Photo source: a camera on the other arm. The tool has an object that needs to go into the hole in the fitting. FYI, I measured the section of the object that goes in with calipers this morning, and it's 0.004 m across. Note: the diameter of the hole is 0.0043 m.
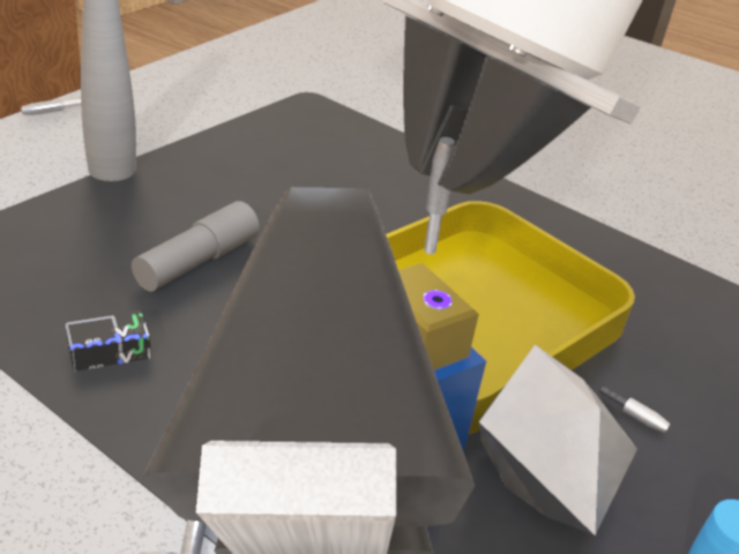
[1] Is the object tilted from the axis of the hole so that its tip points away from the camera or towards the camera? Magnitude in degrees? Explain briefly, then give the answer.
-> If it were straight, the object would be seen about 56° from end-on
It's seen about 54° from end-on
Its back end leans 56 - 54 = 2° towards the camera, so its tip points away from the camera
=> 2° away
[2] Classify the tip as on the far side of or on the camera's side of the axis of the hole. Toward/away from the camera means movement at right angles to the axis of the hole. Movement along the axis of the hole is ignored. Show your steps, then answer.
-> Tip at (430, 251), hole at (437, 299)
Gap along the axis ≈ 13.8 mm
Pushed straight in, it lands at (424, 283)
Its miss has a component of 13.2 px away from the camera
Scale that way ≈ 1.66 px/mm
Offset = 13.2 / 1.66 = 8.0 mm
=> Far side
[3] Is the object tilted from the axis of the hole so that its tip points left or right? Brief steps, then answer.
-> Tip at (430, 251)
30 mm back along its center line: (441, 178)
If it were straight, that would be at (444, 177)
The difference has a component of 2.4 px left
At about 3.05 px/mm, that's 2.4 / 3.05 = 0.8 mm
Its back end leans asin(0.8 / 30) = 2° that way, so its tip points right
=> Right
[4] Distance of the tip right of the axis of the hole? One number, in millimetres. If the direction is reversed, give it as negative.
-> -5.8
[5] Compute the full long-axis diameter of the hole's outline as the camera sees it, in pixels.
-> 12
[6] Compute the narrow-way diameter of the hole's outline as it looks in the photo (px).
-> 7
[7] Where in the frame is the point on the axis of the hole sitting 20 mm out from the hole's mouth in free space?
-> (447, 252)
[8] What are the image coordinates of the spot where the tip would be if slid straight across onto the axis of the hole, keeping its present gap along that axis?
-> (444, 267)
